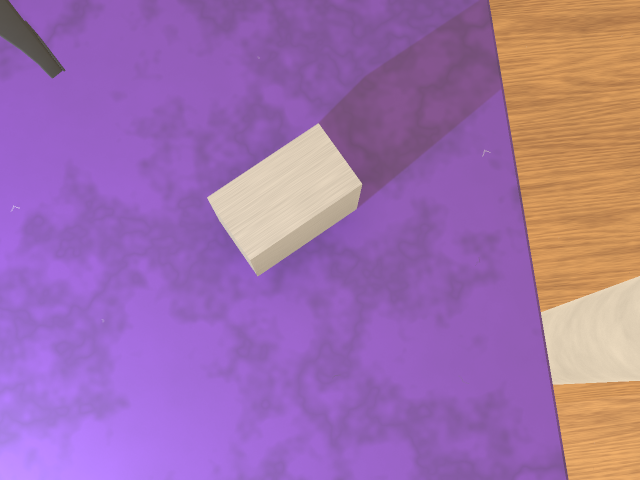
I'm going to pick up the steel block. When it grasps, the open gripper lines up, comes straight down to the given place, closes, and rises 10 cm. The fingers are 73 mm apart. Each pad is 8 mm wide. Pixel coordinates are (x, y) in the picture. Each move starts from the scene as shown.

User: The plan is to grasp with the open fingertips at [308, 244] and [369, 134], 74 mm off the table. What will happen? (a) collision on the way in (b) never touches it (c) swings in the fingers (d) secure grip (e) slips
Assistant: b

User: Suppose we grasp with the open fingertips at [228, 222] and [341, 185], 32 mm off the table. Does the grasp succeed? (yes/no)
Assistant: no
